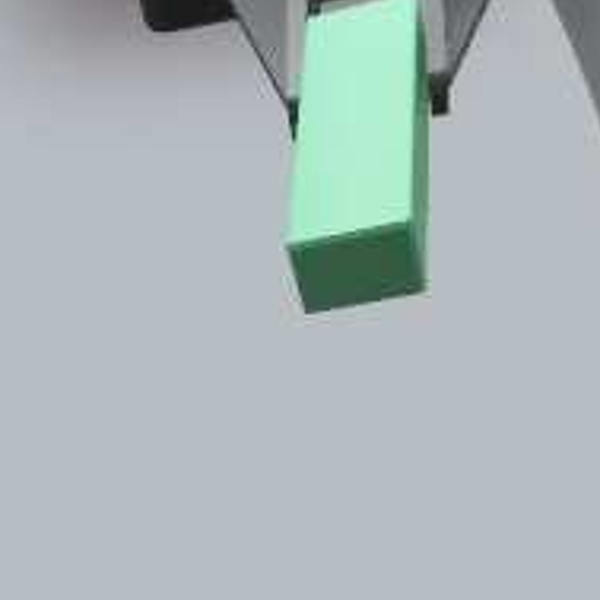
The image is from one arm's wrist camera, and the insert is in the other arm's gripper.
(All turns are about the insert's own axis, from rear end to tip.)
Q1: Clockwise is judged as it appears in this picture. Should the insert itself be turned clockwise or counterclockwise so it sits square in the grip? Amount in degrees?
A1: clockwise, 5.2°
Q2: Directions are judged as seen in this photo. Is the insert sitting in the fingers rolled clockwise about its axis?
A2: no
